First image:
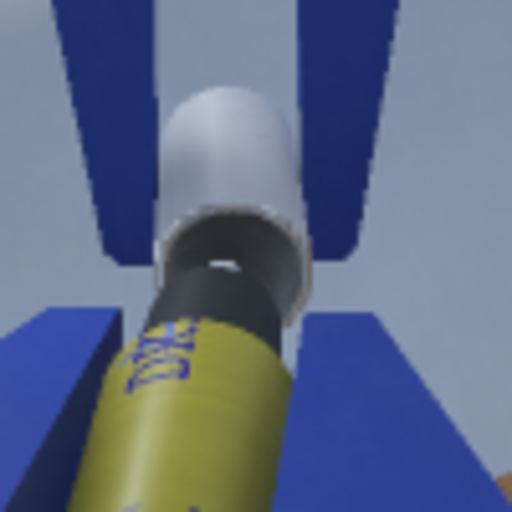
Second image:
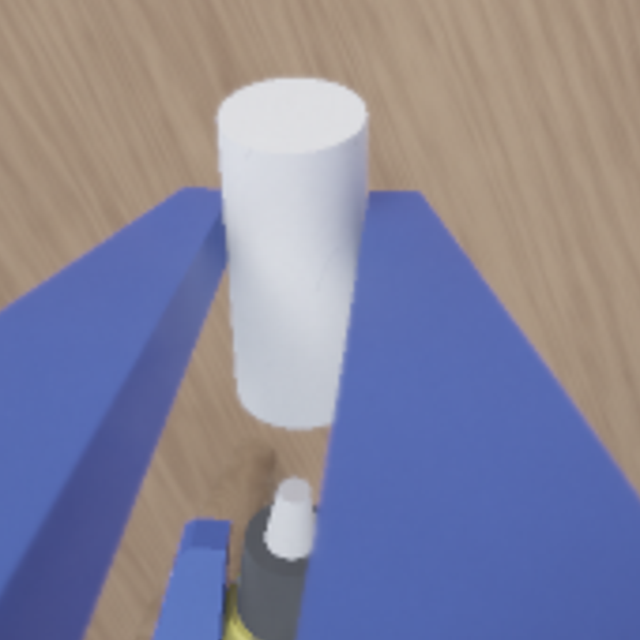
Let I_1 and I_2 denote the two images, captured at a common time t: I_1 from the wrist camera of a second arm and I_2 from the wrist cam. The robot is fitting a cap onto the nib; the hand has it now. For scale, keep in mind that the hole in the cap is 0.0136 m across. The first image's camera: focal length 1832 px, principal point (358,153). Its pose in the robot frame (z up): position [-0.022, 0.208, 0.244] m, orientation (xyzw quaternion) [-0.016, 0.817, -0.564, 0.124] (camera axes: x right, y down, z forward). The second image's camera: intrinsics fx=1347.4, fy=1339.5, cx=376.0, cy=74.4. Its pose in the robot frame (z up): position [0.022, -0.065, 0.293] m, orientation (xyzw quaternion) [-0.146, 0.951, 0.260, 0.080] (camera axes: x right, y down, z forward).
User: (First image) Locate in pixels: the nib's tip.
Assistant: (223,279)

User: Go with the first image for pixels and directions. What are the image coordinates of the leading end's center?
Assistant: (233,276)

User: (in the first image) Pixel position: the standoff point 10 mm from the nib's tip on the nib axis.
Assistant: (232,231)

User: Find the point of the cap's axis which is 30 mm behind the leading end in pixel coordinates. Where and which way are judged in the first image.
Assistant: (228,172)

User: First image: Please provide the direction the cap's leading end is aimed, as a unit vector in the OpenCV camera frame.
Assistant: [0.08, 0.33, -0.94]

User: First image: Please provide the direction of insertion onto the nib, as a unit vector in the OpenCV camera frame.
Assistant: [-0.02, 0.39, -0.92]

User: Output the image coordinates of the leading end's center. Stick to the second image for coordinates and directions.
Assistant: (303,383)

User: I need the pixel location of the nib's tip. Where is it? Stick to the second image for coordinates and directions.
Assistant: (294,490)

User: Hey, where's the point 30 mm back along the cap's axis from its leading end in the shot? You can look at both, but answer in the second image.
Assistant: (294,172)

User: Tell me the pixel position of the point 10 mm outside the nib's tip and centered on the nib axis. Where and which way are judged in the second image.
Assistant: (299,433)

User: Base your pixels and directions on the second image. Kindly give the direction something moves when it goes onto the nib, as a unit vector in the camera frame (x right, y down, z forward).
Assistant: [-0.09, 0.84, 0.54]

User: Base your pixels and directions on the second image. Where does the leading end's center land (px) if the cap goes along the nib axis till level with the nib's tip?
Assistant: (297,452)

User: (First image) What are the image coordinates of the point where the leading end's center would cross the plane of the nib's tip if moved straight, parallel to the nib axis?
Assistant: (222,336)

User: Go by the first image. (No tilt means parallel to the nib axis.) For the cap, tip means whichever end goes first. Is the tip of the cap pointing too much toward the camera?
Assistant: Yes

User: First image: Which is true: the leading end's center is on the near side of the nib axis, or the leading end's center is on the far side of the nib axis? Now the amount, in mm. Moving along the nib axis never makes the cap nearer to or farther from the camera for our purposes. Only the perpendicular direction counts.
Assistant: far side, 5.8 mm

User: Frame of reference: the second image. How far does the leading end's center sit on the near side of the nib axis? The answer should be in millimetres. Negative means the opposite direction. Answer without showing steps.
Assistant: -5.8
